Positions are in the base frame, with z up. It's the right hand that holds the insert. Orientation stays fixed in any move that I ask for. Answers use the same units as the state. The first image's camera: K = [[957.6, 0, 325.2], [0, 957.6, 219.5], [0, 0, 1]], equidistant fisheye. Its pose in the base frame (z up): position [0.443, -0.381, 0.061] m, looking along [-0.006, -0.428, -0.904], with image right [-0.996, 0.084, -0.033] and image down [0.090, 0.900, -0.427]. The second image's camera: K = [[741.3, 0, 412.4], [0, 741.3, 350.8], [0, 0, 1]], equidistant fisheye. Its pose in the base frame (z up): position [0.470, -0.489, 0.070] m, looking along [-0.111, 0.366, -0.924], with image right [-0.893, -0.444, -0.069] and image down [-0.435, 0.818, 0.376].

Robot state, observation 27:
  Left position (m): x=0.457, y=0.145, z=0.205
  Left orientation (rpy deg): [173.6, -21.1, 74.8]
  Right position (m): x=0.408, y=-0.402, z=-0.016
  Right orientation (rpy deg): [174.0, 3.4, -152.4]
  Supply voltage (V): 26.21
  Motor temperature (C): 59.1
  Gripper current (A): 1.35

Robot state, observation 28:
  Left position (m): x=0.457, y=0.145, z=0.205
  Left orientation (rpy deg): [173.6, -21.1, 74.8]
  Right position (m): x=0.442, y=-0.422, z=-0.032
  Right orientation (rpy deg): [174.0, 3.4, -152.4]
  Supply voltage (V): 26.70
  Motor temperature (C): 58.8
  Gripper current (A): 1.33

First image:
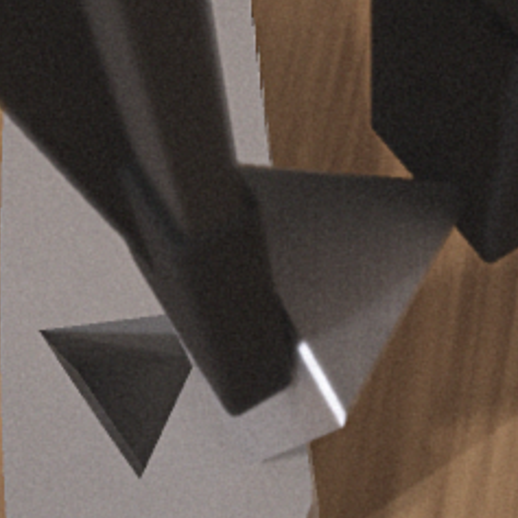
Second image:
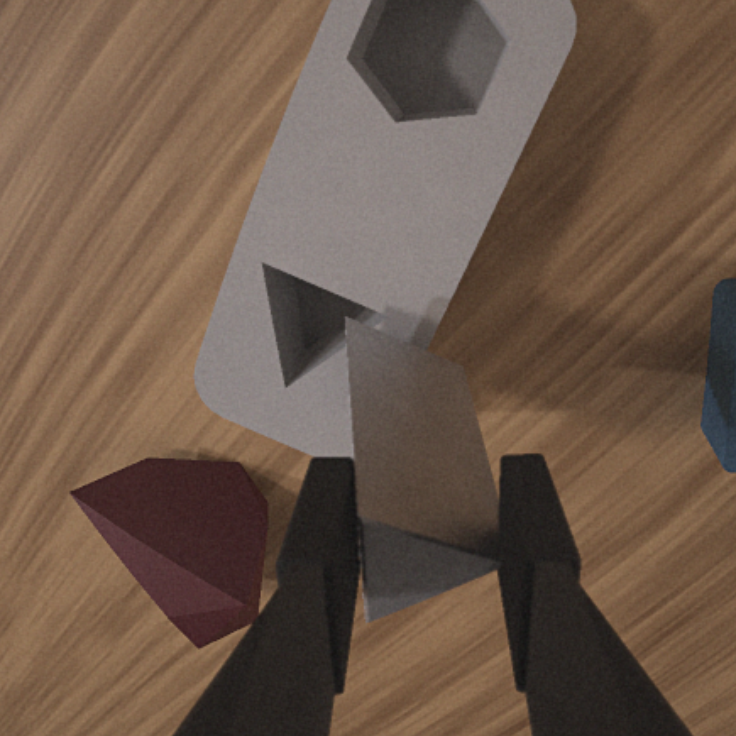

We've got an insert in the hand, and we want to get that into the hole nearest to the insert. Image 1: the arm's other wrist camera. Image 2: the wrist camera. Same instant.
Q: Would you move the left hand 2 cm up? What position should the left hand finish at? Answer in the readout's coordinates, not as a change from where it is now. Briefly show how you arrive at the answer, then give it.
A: Now at x=0.457, y=0.145, z=0.205
Move by x=0.000, y=0.000, z=0.020
x: 0.457 + 0.000 = 0.457
y: 0.145 + 0.000 = 0.145
z: 0.205 + 0.020 = 0.225
=> x=0.457, y=0.145, z=0.225
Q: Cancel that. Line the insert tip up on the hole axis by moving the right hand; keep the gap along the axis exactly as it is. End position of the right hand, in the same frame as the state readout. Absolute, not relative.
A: x=0.461, y=-0.422, z=-0.032
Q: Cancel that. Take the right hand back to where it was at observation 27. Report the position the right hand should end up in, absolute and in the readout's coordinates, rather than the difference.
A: x=0.408, y=-0.402, z=-0.016
